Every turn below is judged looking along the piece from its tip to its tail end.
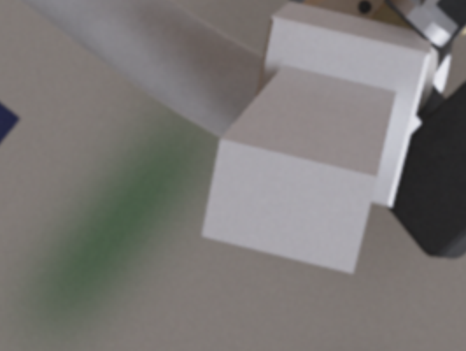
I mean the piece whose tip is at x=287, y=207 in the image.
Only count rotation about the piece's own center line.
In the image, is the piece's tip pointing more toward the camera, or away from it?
toward
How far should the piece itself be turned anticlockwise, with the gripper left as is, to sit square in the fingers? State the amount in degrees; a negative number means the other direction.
-30
